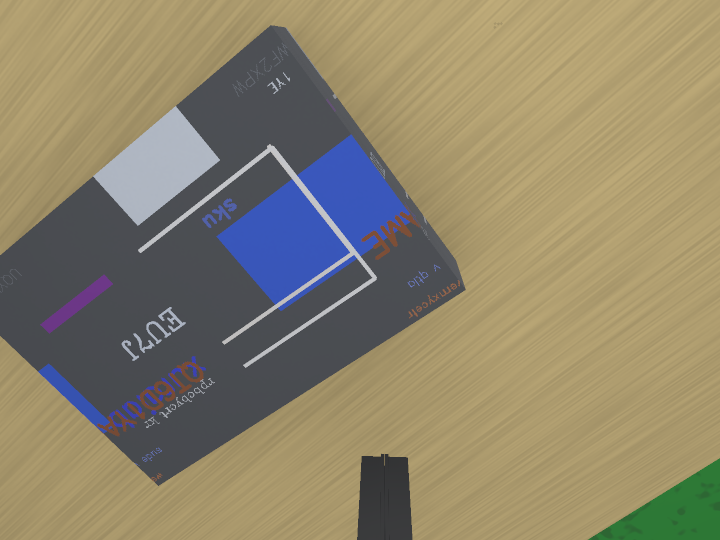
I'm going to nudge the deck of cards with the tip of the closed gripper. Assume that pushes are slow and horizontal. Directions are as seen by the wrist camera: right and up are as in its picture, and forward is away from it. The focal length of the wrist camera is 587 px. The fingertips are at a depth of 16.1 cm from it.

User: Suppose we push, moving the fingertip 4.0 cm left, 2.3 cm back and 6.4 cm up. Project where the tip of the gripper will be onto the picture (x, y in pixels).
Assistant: (219, 227)

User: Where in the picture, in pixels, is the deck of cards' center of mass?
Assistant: (216, 276)

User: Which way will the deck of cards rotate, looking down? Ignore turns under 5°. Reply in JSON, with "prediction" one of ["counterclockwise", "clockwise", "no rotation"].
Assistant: {"prediction": "counterclockwise"}
